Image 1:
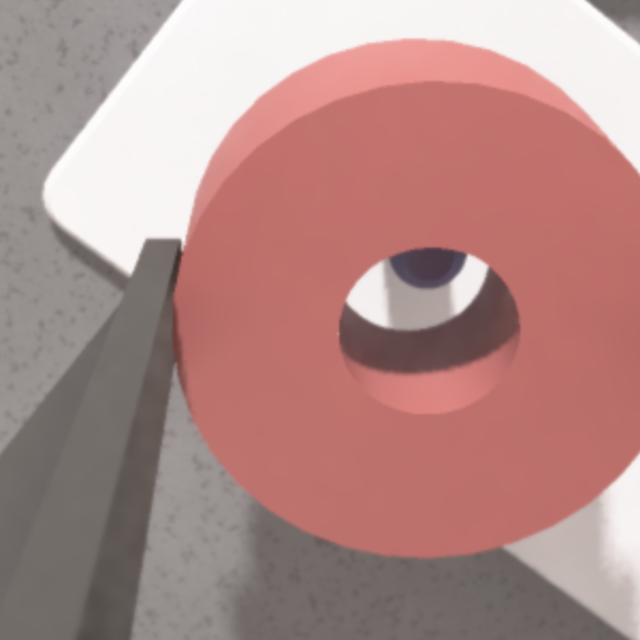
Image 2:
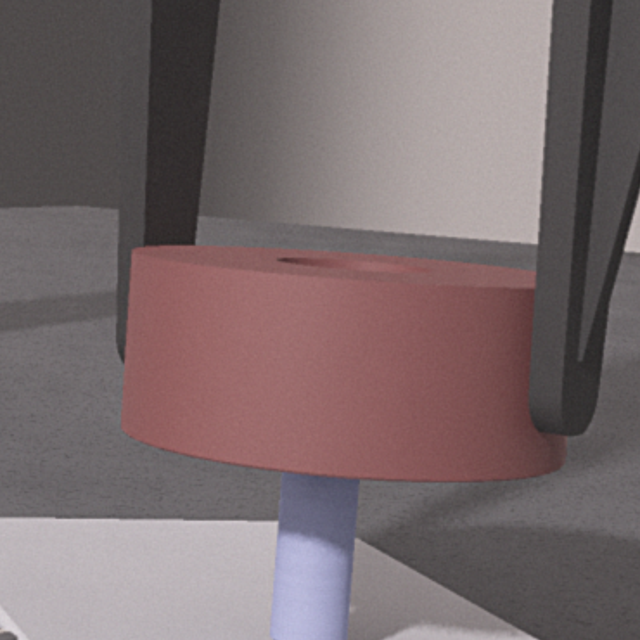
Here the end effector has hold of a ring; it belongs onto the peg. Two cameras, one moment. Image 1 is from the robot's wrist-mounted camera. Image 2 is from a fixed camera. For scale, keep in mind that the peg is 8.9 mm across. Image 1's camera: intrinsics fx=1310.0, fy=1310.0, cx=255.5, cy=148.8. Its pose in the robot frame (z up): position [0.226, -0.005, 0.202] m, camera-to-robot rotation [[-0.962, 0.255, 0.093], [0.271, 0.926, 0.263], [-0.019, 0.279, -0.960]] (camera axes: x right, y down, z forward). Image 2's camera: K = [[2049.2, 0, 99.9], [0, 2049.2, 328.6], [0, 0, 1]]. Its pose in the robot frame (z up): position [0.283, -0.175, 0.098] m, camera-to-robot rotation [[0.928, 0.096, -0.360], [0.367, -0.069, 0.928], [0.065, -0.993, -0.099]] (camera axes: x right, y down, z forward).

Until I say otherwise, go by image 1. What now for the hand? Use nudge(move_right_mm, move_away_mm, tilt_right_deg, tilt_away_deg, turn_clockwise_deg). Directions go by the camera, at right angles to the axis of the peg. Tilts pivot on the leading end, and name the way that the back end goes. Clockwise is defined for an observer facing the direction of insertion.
nudge(2.1, 0.7, 0, 0, 0)
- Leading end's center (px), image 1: [409, 257]
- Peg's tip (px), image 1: [429, 258]
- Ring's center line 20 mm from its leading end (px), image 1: [429, 331]
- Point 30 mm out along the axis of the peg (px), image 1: [465, 377]
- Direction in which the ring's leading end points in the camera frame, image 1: [0.02, -0.28, 0.96]
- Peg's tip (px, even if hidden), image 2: [323, 440]
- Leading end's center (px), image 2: [339, 442]
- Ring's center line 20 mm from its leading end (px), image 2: [353, 267]
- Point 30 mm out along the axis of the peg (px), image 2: [343, 178]
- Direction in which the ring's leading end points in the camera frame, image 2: [-0.06, 0.99, 0.10]
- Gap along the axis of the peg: 0.2 mm
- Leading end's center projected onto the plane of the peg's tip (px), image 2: [339, 443]
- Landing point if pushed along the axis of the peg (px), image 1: [409, 257]
